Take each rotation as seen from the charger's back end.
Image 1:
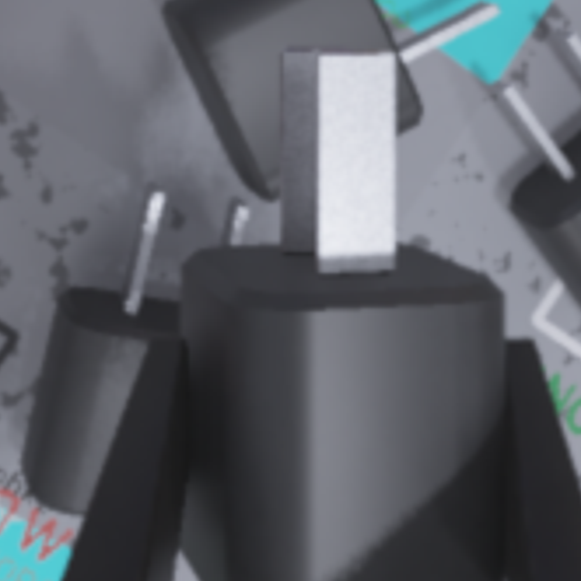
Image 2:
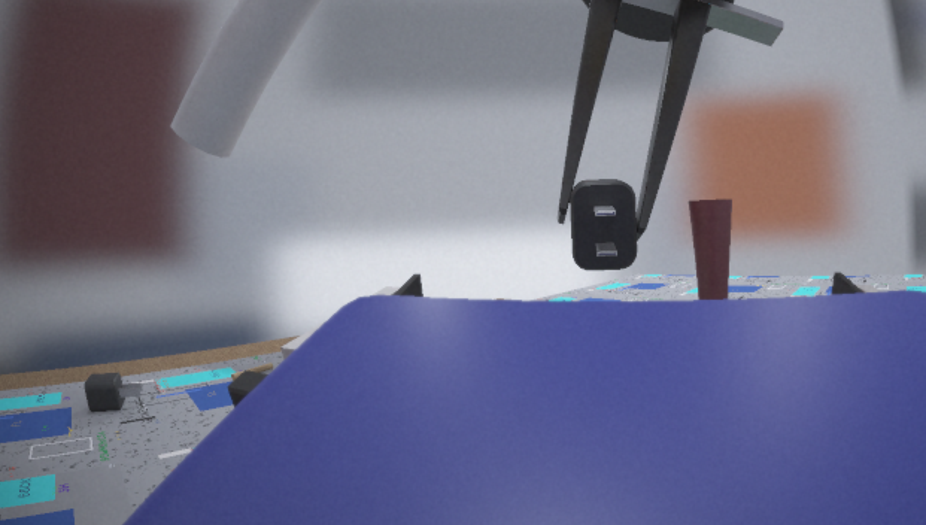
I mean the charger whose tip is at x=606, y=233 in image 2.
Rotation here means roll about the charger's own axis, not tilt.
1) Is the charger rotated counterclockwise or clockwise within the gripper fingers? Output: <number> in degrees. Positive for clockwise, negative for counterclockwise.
16.3

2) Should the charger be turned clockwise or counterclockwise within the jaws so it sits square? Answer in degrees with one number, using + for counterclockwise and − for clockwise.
16.3
